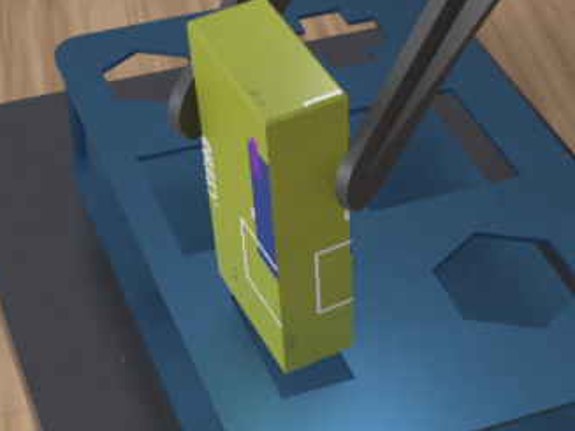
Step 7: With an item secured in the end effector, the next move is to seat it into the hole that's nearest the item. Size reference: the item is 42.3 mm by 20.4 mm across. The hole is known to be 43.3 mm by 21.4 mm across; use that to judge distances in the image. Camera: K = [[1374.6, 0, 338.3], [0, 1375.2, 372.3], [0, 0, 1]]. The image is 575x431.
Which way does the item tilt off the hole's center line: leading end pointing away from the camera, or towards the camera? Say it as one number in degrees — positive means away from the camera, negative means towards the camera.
5

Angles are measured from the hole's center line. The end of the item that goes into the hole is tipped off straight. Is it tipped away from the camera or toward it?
away

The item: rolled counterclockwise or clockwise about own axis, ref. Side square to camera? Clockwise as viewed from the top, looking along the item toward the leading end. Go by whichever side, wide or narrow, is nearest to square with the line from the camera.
Counterclockwise

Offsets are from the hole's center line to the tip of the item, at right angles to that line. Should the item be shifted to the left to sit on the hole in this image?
No

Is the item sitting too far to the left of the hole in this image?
Yes

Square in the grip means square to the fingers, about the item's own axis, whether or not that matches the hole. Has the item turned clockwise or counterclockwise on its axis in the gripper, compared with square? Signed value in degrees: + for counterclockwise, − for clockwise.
-29

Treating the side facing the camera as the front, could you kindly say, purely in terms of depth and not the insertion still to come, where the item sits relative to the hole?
Behind it

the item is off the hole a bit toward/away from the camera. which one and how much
away, 2 mm

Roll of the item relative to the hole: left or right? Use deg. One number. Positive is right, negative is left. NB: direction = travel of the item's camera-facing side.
6

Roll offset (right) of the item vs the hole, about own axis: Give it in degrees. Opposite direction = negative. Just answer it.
6

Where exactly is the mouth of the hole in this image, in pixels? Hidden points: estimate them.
(290, 336)

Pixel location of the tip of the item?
(284, 310)

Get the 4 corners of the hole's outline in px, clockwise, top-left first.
(229, 296), (299, 278), (355, 378), (281, 399)

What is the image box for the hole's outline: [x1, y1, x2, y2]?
[229, 278, 355, 399]

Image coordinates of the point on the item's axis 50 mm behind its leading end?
(274, 175)

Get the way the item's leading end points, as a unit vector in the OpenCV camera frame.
[0.02, 0.63, 0.77]

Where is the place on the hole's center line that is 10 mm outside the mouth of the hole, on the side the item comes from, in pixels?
(290, 310)

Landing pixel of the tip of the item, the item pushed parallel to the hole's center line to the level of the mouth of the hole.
(284, 331)
